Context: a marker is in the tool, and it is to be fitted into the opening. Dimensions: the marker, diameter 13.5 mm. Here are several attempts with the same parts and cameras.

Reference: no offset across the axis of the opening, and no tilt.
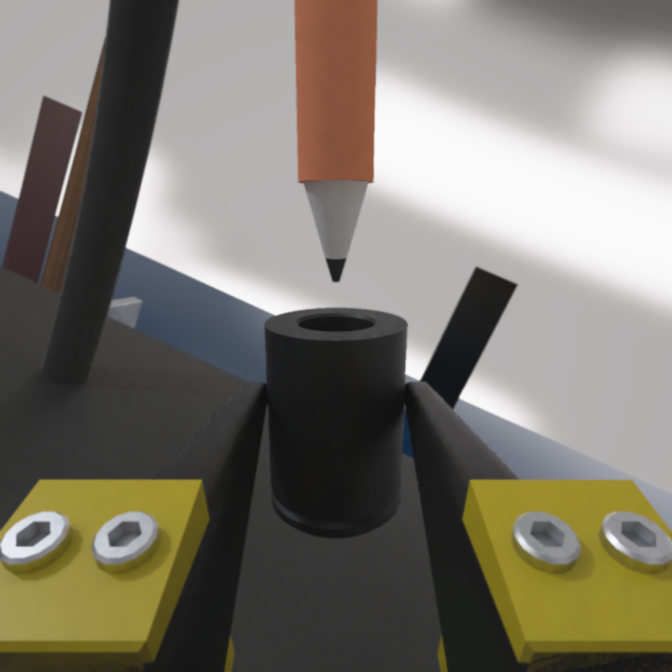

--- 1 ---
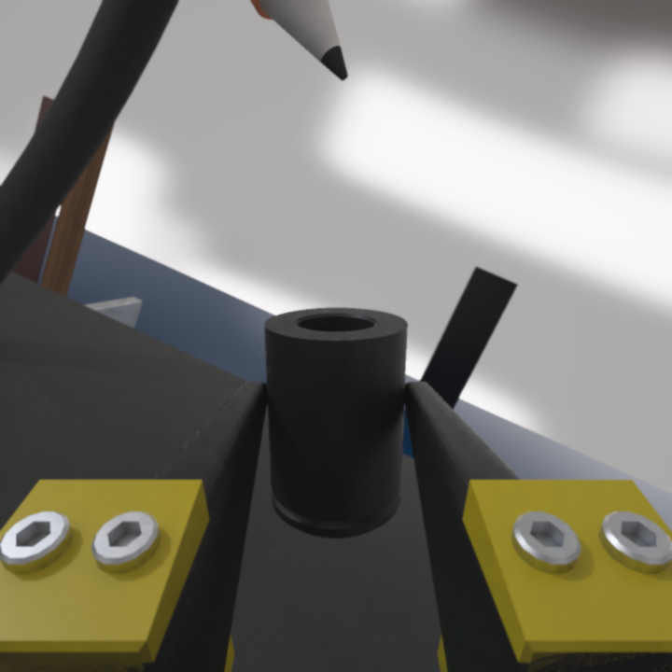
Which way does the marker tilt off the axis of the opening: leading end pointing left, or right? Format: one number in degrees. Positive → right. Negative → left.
32

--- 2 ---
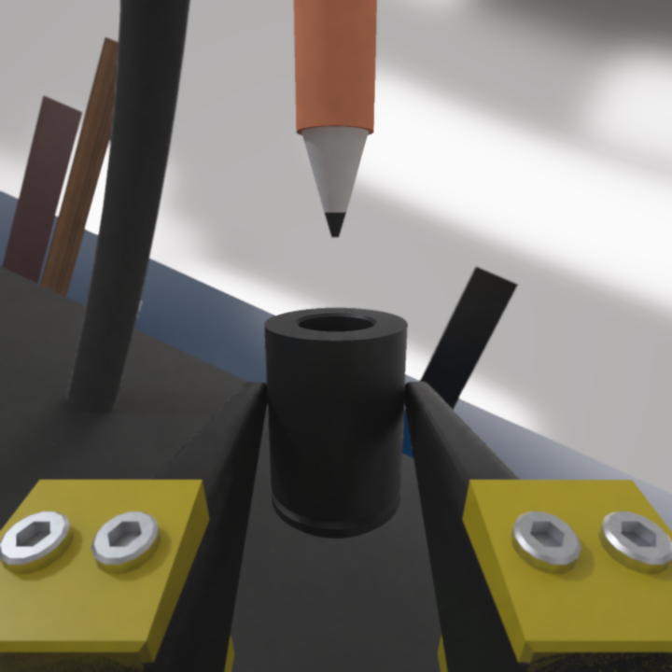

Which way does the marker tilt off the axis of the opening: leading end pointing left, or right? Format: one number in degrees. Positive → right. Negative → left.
0

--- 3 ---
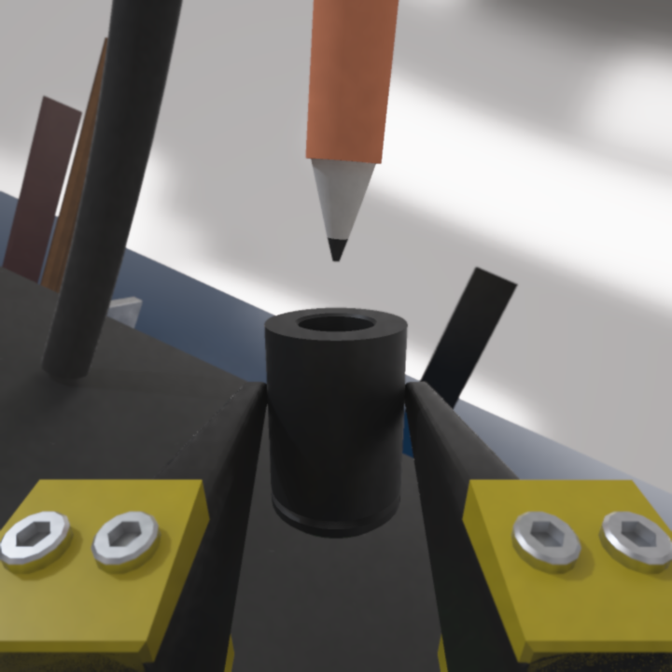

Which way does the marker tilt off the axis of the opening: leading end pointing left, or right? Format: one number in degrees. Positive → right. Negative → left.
-4

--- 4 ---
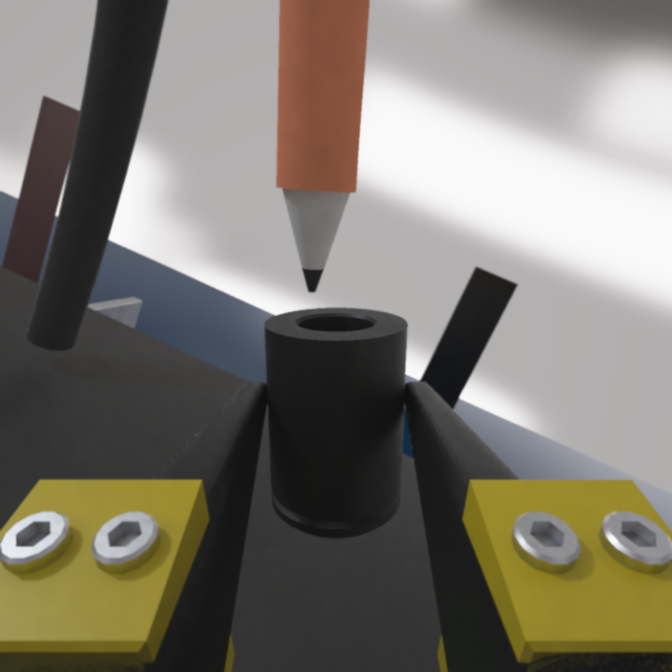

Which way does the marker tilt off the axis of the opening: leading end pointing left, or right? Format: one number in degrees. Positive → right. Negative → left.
-3

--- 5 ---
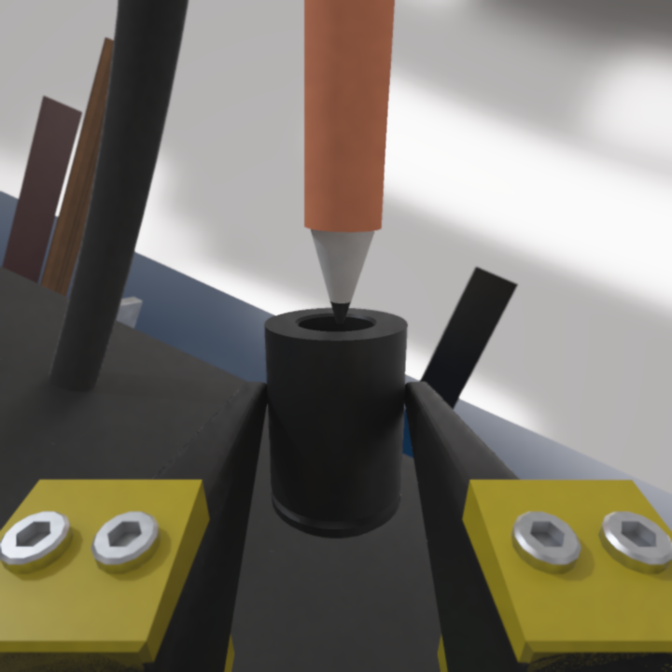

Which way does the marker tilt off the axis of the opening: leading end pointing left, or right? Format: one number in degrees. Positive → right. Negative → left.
-1

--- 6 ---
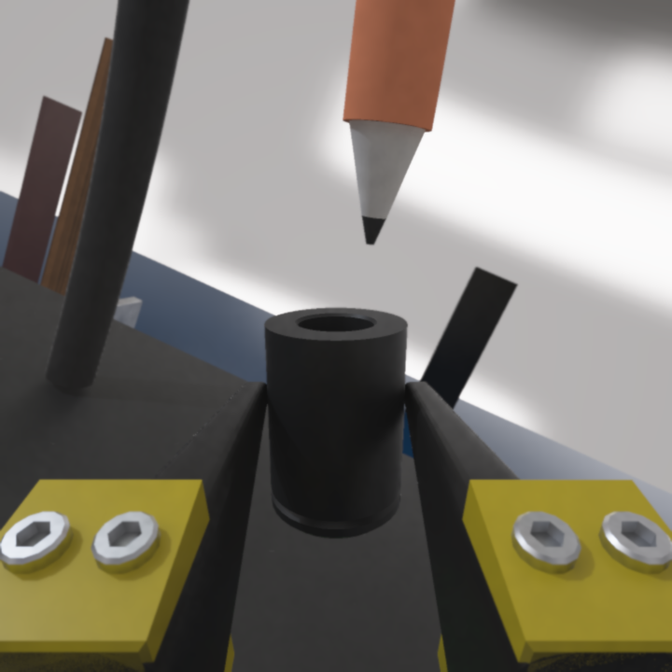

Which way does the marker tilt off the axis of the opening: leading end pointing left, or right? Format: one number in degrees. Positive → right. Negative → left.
-7

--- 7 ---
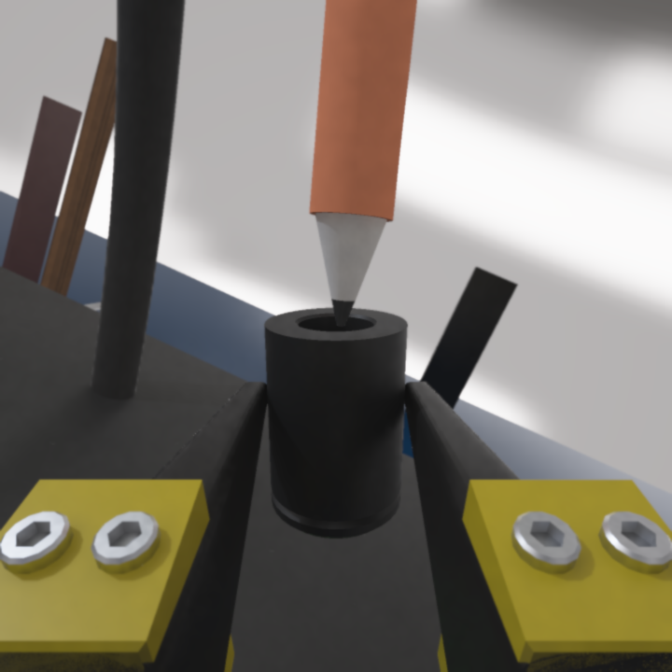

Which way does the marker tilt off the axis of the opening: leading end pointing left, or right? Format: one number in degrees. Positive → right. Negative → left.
-5
